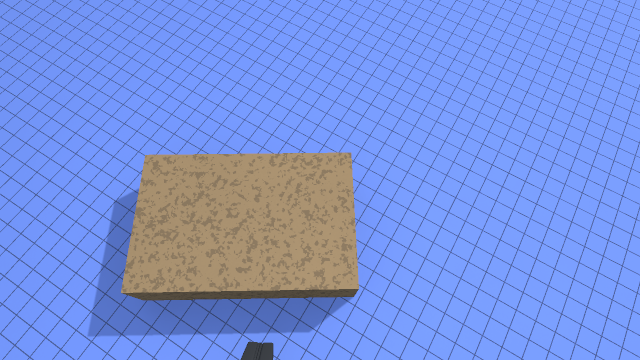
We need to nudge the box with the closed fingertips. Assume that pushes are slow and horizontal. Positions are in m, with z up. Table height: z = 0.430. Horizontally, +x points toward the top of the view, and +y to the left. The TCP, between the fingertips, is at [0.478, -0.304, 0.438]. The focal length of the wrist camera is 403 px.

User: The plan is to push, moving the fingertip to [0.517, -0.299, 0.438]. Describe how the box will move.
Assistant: It slides along with almost no turn.
